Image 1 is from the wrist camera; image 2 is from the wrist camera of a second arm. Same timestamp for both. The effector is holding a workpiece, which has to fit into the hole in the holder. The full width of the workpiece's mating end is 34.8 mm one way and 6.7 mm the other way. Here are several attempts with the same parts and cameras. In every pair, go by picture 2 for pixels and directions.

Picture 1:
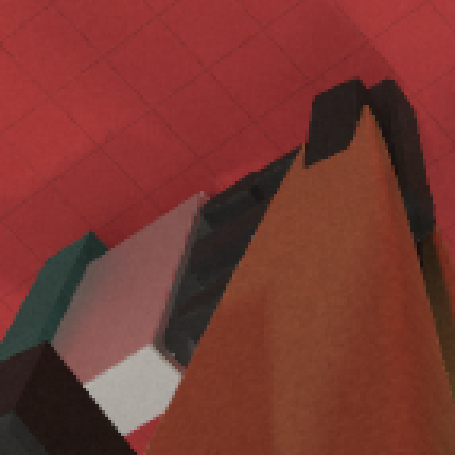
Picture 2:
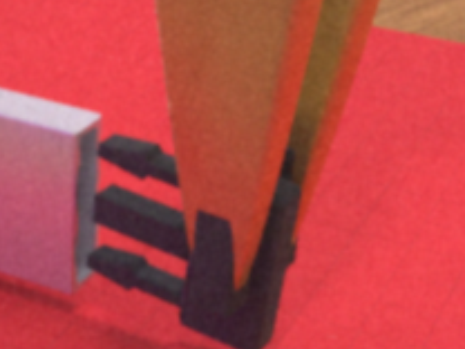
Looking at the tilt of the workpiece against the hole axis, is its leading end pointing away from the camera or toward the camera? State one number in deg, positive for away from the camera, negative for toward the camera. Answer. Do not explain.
1
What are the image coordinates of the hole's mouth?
(87, 206)
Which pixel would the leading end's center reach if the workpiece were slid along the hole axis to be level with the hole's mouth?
(92, 199)

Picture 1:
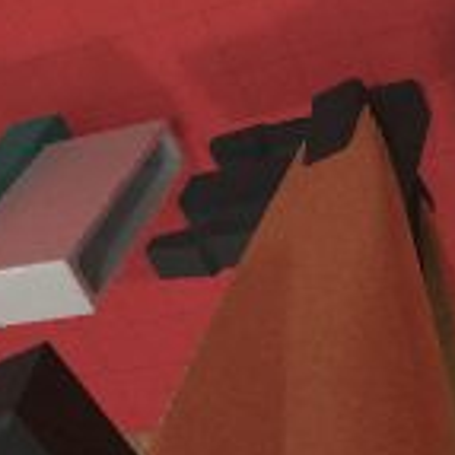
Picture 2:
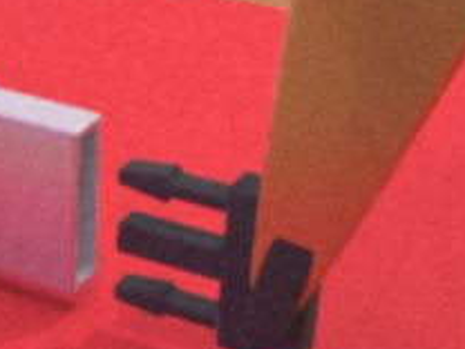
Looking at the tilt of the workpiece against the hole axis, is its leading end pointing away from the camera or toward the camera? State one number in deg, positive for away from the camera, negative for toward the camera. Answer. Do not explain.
-1
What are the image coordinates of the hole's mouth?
(87, 206)
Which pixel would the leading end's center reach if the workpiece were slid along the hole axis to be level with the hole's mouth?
(81, 217)

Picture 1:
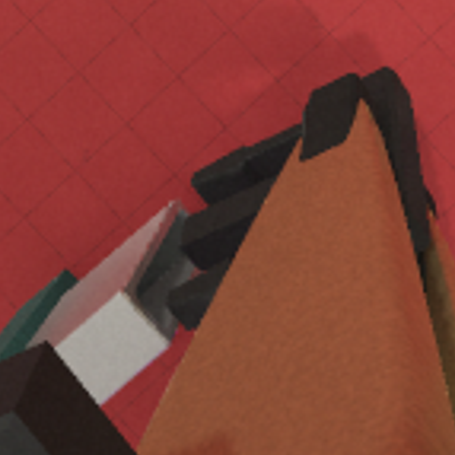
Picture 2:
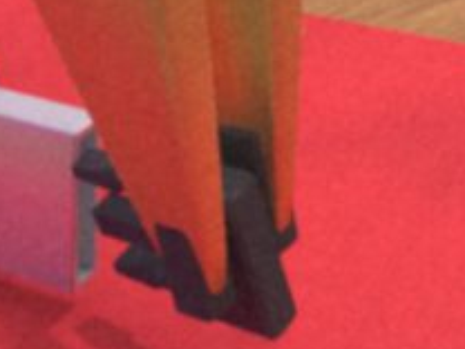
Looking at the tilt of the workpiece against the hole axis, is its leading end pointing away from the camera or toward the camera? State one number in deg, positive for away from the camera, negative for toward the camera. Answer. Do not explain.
16
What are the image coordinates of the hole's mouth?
(87, 206)
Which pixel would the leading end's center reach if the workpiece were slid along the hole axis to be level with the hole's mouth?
(87, 207)

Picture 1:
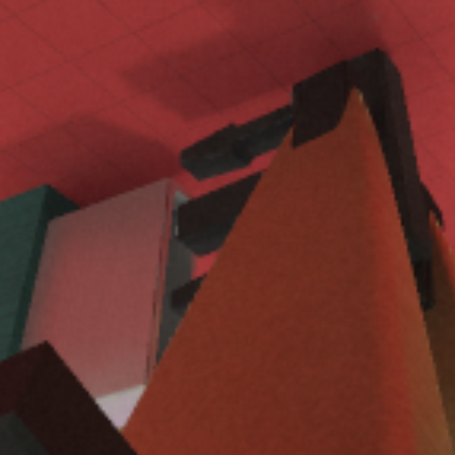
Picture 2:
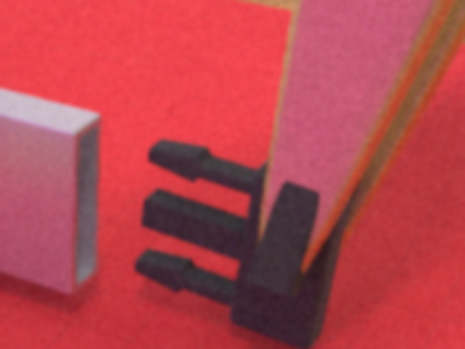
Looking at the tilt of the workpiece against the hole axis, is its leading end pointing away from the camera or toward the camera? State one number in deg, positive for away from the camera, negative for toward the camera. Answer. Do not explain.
-2
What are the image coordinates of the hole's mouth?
(87, 206)
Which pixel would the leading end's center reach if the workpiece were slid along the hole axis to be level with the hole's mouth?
(111, 195)
